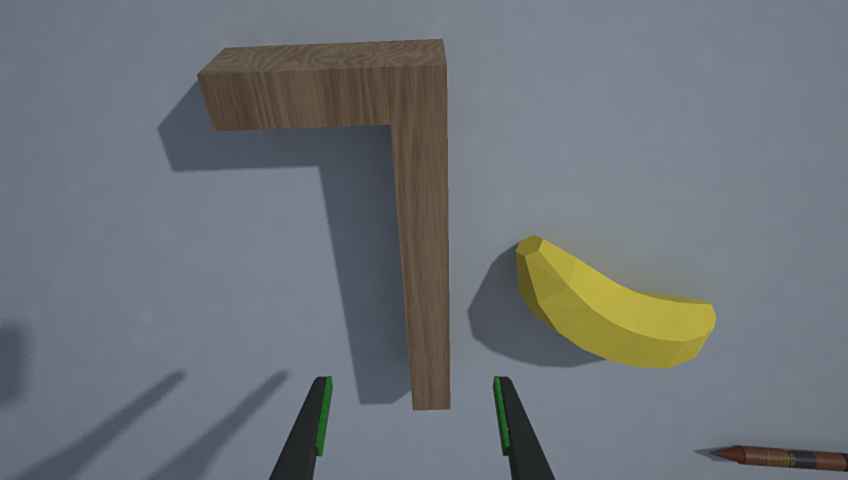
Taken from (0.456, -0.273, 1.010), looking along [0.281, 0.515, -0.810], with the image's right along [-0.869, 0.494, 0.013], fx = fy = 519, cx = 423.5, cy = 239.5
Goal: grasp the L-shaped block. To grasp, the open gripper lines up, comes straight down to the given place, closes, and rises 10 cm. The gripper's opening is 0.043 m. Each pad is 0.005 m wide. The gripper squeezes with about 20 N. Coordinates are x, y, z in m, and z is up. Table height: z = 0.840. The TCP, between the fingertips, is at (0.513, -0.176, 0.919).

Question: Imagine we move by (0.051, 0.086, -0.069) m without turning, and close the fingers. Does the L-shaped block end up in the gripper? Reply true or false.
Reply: false
